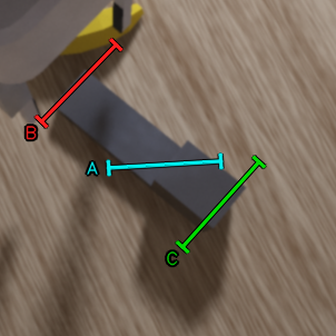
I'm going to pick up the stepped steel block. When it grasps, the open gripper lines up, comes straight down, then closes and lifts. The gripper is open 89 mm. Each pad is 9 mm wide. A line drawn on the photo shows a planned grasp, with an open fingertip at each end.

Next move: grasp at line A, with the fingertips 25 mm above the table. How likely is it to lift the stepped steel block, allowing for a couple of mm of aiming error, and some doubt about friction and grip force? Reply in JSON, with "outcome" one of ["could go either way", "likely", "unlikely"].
{"outcome": "unlikely"}
